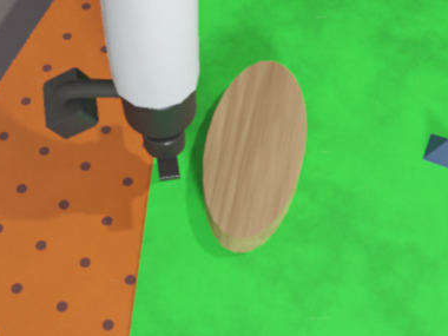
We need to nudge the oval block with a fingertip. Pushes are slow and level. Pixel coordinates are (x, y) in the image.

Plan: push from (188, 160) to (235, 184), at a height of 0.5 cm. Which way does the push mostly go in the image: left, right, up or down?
right

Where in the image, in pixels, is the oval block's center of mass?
(254, 153)

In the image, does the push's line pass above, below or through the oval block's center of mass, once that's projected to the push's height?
Below it

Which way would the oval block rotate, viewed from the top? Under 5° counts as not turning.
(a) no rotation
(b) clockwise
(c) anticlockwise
c
